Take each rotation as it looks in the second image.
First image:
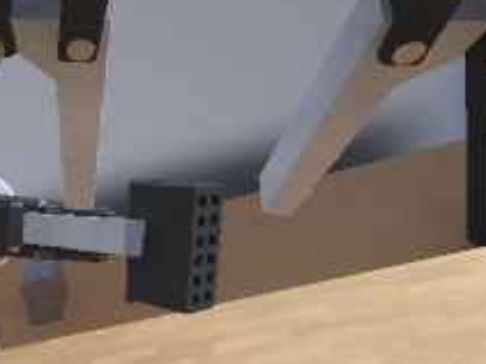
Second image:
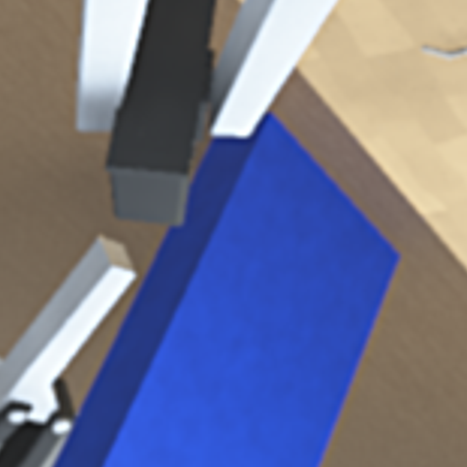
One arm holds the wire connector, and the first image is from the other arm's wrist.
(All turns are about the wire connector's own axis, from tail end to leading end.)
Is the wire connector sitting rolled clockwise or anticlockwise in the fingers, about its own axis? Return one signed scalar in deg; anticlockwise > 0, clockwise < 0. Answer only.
-9

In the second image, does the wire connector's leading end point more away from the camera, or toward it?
Away

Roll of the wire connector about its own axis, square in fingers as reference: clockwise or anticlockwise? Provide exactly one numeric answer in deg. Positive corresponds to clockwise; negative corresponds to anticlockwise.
+9
